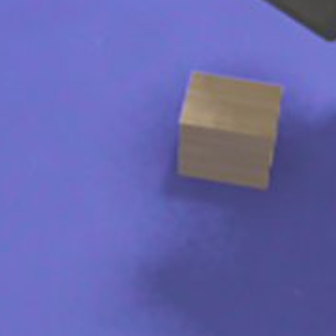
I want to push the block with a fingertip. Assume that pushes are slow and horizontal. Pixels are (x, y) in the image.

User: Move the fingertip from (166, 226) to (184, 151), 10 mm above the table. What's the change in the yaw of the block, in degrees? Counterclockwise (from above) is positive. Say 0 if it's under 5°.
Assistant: -30
